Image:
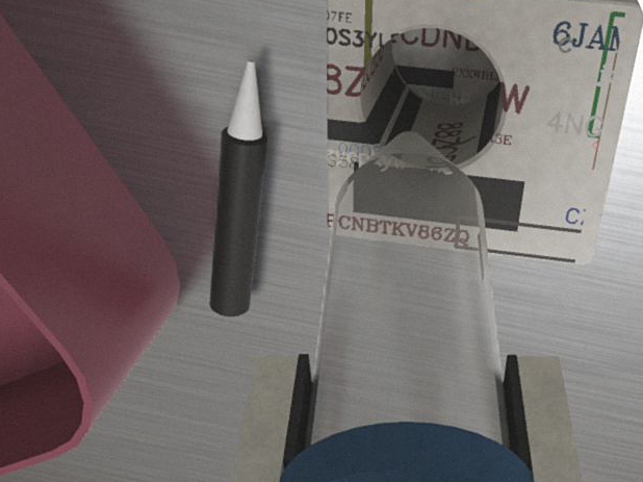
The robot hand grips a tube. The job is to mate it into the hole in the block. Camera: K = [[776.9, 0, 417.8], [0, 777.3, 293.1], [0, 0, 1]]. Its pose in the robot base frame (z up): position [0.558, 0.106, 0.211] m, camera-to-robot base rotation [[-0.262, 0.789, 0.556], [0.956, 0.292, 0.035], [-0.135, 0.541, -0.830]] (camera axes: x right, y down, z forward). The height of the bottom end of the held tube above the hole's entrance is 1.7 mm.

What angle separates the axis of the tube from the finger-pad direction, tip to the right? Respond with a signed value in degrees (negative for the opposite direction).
0.0
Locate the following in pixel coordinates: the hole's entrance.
x=430, y=103
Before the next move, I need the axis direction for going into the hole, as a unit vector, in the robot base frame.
[0.00, 0.00, -1.00]
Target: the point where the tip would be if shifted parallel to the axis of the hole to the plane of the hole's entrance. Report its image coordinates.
x=410, y=142
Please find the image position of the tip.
x=409, y=145
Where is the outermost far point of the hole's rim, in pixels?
x=407, y=165
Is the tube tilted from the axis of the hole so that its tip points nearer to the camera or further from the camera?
Nearer
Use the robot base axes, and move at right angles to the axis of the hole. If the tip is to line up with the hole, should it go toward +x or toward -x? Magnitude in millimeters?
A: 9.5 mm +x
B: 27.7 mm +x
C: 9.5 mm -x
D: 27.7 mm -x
C
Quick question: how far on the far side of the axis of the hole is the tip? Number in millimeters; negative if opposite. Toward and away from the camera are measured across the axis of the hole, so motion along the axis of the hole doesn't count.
9.6
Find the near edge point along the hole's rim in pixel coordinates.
x=456, y=34
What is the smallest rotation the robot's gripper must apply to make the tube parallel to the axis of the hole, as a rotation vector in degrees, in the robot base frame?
[10, -7, 0]
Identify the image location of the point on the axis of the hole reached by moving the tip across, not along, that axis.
x=429, y=105
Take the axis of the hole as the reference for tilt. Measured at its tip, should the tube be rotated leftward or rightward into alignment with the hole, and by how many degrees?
Rightward, 10.6°
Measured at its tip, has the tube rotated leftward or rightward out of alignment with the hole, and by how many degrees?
Leftward, 10.6°
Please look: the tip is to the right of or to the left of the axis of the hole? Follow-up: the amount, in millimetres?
1.0 mm left
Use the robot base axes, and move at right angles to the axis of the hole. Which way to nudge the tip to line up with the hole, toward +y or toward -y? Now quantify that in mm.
1.7 mm +y
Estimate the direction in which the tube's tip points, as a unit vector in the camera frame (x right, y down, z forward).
[-0.01, -0.67, 0.74]
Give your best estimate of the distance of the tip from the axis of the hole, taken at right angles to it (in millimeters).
9.6
